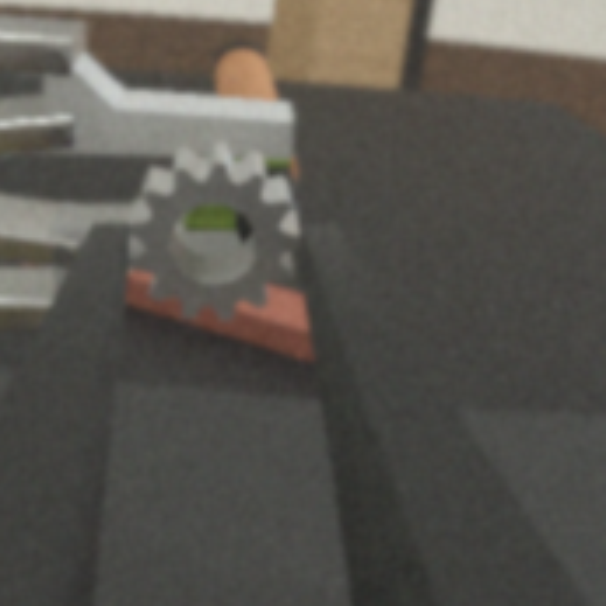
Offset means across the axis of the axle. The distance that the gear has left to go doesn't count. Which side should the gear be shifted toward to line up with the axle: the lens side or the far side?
the far side
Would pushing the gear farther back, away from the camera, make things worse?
No
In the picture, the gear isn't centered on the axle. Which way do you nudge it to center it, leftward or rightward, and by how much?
Rightward, 10.1 mm
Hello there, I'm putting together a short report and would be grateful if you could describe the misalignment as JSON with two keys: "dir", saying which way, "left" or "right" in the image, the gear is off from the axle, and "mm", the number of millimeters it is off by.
{"dir": "left", "mm": 10.1}
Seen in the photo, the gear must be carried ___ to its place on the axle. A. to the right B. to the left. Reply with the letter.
A
